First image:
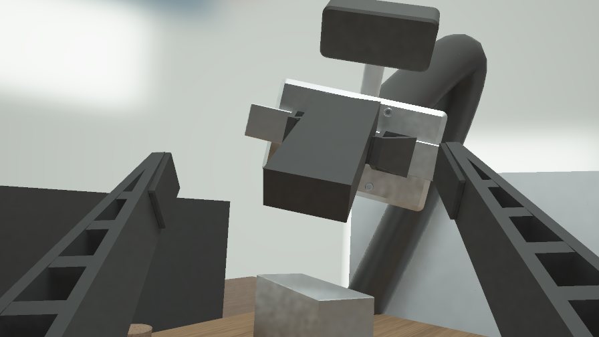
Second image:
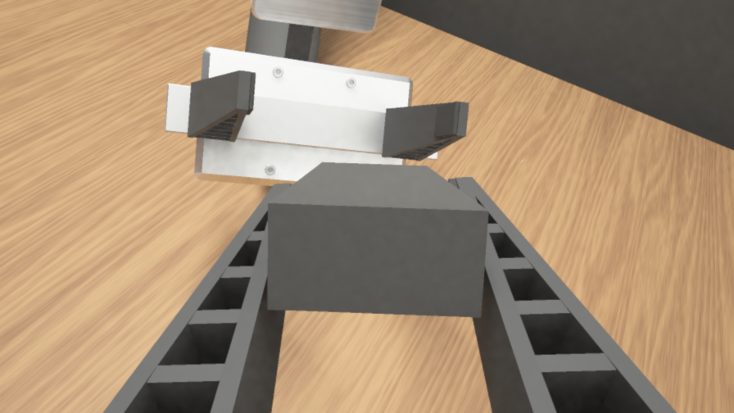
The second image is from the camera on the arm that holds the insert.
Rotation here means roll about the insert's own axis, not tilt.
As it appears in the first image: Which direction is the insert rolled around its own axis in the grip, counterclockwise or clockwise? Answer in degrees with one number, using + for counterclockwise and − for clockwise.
4

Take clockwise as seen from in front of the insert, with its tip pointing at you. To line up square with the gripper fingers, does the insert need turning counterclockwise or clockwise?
clockwise

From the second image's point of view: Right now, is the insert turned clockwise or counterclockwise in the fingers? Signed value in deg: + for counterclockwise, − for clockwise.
-4

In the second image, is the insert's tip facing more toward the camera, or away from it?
away

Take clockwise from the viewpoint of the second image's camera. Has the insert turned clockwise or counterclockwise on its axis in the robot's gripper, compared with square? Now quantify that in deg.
clockwise, 4°
